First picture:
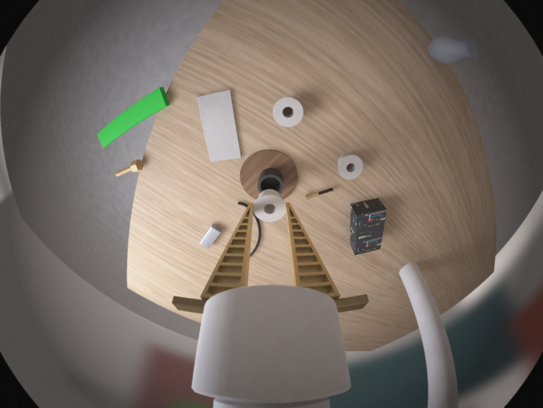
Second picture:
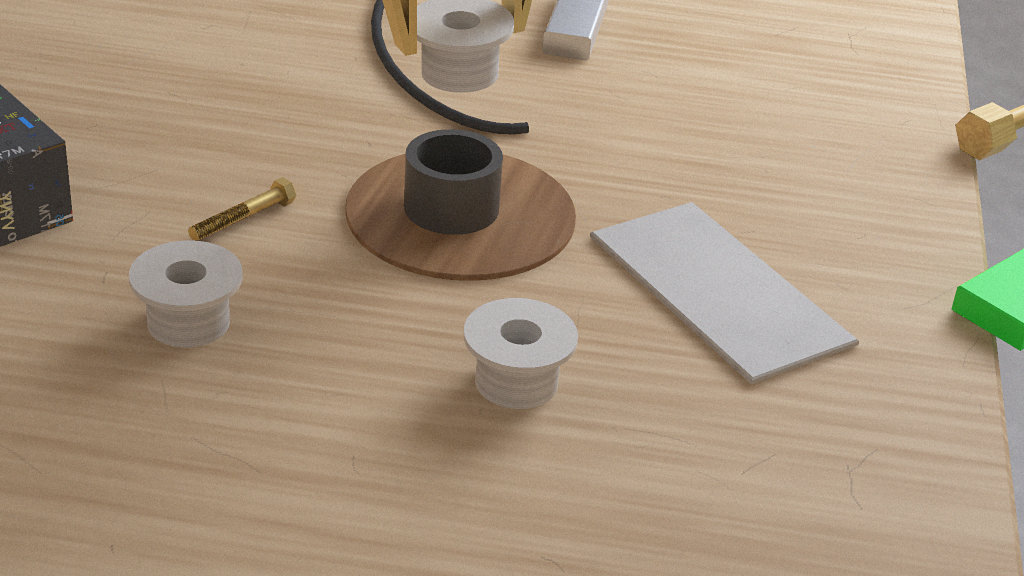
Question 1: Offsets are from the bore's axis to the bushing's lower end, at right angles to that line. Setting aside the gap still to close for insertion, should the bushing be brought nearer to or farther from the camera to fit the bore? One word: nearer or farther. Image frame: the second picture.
farther
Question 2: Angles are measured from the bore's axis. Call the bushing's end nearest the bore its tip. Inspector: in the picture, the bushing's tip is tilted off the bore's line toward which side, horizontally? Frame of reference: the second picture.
Right
